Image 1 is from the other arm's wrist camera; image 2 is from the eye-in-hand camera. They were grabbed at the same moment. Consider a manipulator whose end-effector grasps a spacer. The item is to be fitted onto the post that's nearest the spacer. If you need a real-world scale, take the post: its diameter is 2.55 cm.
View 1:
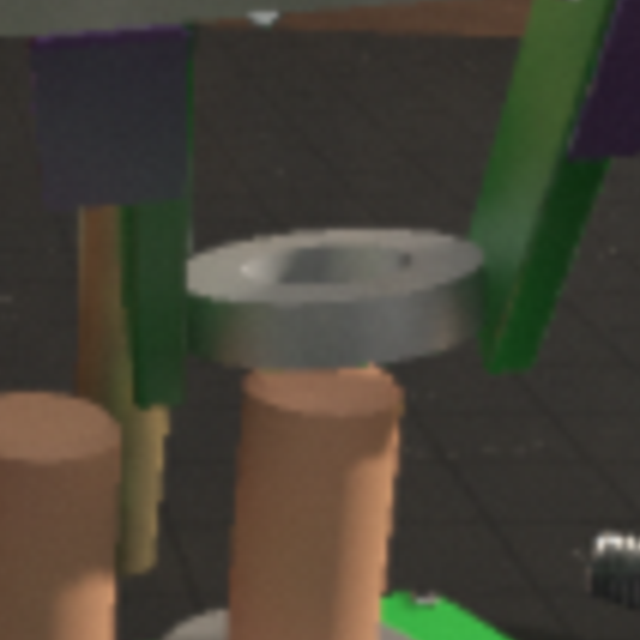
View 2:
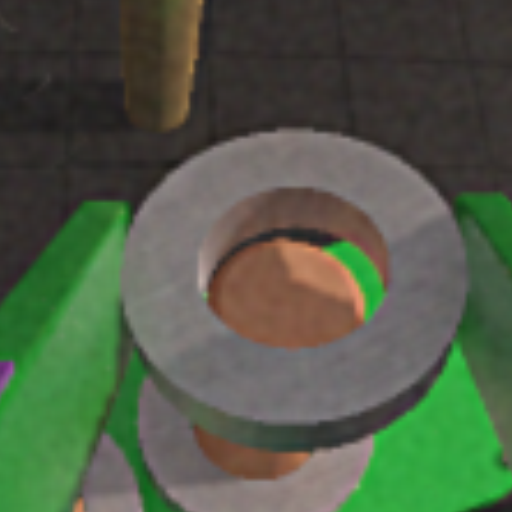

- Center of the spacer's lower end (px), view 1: (331, 328)
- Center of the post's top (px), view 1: (324, 376)
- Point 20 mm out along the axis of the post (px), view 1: (334, 256)
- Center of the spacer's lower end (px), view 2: (294, 301)
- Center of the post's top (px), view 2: (287, 304)
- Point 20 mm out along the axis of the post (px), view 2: (305, 241)
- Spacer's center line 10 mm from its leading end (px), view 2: (293, 265)
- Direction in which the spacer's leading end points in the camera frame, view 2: [-0.03, 0.52, 0.85]
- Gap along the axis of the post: 9.4 mm
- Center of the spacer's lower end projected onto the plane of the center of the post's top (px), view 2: (286, 328)
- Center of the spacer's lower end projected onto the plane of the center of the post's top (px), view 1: (326, 384)

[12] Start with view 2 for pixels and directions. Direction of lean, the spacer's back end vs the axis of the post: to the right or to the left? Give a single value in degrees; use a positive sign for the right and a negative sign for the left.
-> -8

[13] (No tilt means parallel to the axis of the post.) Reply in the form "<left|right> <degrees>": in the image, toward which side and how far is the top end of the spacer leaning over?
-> left 8

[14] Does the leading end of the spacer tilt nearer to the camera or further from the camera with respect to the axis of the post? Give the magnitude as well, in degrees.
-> Nearer, 2°

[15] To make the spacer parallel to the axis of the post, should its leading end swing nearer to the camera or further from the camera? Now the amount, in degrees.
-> Further, 2°

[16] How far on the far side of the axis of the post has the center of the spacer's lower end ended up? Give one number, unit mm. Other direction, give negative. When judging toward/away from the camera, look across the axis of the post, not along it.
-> -4.2

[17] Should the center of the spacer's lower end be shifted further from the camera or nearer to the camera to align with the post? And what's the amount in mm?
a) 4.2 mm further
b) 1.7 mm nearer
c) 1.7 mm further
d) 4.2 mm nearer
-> a
